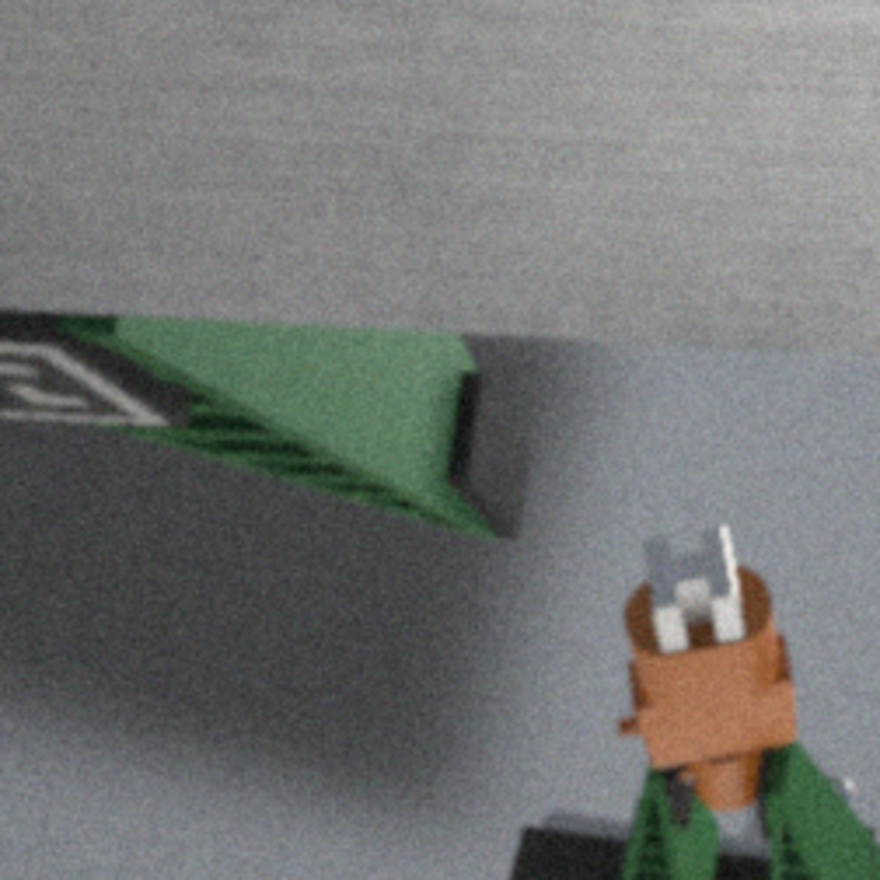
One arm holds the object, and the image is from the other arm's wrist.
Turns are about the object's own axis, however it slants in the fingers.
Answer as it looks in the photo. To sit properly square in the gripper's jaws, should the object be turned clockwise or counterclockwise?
Clockwise
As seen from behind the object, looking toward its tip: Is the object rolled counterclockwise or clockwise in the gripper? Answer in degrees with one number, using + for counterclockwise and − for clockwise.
-19
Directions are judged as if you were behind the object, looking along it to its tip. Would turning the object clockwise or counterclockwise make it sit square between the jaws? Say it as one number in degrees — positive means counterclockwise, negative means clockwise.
+19
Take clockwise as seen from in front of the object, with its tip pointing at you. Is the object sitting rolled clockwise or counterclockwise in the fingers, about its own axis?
Counterclockwise
